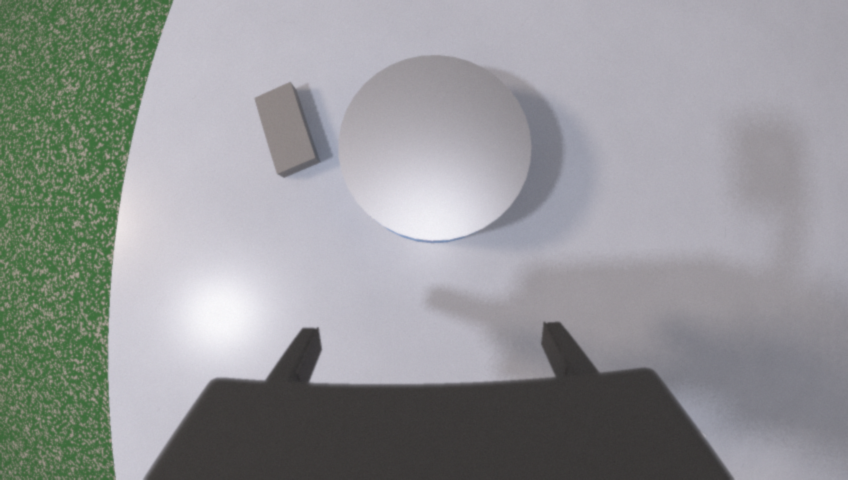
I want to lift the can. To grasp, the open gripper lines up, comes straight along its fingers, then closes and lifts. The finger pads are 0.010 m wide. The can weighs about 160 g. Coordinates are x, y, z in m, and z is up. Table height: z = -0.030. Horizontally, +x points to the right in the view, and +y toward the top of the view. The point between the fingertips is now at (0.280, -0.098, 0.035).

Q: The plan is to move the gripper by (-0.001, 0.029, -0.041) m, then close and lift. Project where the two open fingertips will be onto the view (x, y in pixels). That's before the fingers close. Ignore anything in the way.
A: (340, 258) and (517, 254)

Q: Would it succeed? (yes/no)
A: no

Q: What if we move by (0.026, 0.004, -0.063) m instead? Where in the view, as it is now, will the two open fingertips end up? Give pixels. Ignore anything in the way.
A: (402, 309) and (559, 304)
